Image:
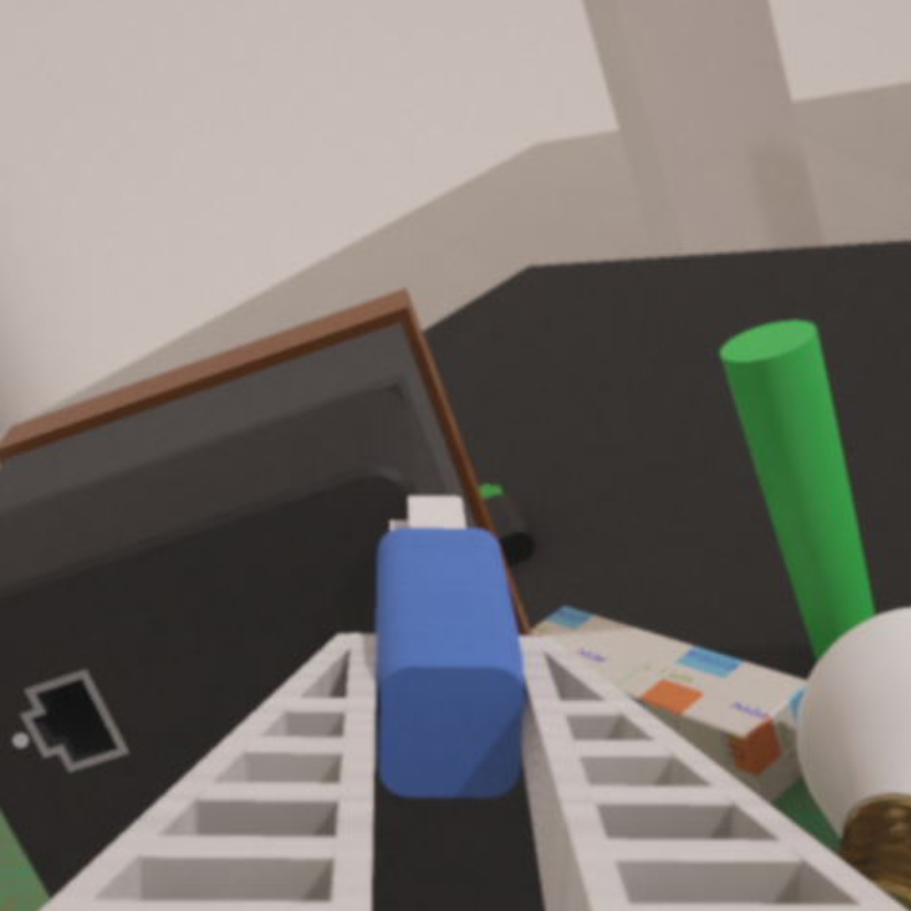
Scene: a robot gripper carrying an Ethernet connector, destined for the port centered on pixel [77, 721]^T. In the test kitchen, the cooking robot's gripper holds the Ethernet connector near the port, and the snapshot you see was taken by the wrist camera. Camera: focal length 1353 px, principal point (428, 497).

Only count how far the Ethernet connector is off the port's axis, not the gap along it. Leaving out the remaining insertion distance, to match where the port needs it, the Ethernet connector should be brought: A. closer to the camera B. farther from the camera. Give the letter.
B
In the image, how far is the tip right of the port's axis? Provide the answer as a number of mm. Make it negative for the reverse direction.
41.2
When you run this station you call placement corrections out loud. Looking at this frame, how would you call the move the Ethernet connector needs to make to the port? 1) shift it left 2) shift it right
1
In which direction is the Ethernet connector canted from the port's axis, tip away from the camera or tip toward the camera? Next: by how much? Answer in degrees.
Away, 3 deg
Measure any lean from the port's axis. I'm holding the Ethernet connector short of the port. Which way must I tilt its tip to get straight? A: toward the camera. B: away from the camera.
A
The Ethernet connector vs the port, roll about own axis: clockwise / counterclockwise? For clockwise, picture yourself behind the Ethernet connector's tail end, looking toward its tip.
Clockwise
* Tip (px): (433, 538)
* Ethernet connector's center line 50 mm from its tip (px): (450, 731)
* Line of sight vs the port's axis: 34 deg
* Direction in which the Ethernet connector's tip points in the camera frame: [-0.03, -0.33, 0.94]
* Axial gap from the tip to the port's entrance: 2.6 mm
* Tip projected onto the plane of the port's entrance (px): (432, 530)
